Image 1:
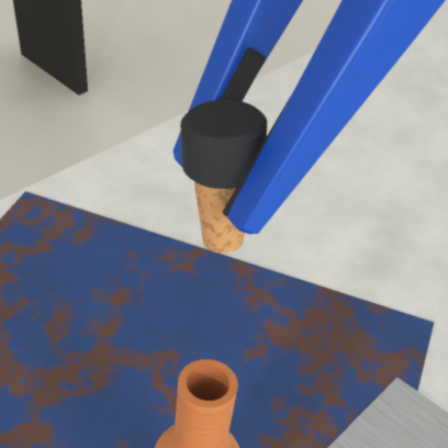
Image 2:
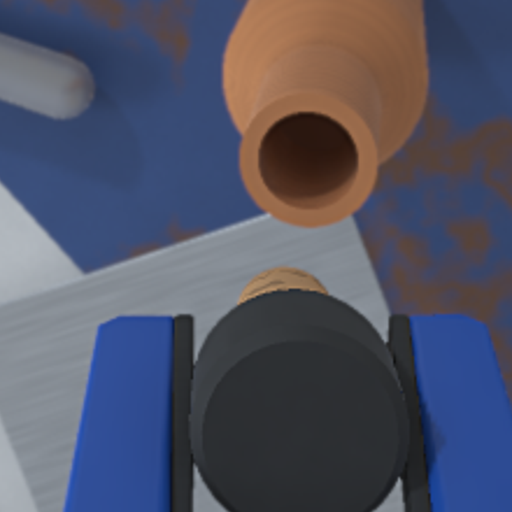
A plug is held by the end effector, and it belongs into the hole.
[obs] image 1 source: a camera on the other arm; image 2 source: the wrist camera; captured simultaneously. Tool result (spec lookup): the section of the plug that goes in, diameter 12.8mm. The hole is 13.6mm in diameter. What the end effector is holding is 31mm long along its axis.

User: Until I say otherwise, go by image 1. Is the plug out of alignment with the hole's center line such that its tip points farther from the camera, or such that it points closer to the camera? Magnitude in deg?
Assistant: 4° closer

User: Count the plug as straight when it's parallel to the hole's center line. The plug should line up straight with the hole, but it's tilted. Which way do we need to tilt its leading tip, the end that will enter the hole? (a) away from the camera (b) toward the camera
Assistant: a
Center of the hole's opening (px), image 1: [208, 382]
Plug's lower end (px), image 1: [223, 240]
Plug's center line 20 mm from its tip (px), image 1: [223, 164]
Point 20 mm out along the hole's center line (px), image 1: [213, 341]
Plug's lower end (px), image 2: [285, 314]
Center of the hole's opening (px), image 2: [308, 160]
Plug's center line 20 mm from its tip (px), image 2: [294, 388]
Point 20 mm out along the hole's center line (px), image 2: [299, 205]
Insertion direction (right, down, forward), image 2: [0.15, -0.11, 0.98]
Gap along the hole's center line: 5.75 cm
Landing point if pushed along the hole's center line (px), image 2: [314, 156]
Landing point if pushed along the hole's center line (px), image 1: [204, 381]
